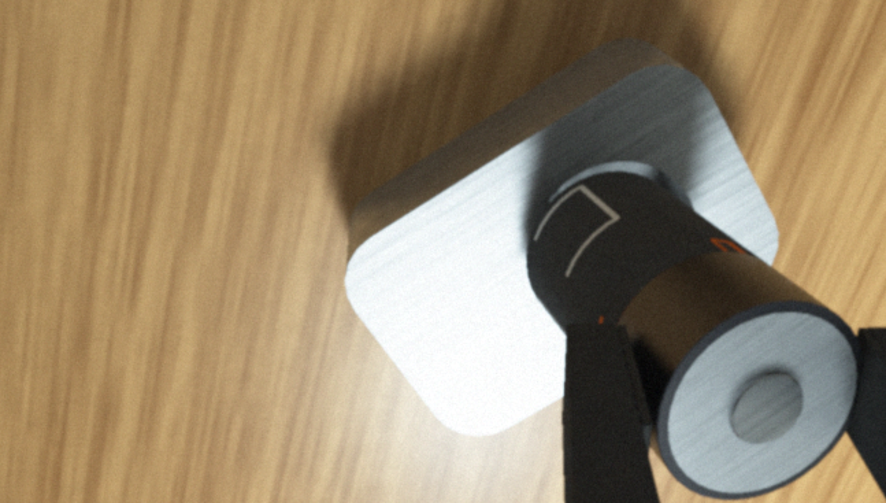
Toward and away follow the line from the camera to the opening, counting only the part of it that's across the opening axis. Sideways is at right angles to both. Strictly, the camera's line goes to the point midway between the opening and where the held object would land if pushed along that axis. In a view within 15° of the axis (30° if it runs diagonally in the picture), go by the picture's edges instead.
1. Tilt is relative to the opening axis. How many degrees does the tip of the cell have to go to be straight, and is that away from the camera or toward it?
5°, away from the camera
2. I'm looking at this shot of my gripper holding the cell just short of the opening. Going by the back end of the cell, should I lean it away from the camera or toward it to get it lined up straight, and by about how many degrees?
Toward the camera, 5°
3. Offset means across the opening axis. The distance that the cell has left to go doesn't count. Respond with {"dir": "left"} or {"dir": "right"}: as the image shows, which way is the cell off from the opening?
{"dir": "left"}
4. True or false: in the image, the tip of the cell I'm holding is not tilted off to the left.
False
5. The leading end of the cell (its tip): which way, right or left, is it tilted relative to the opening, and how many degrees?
Left, 8°
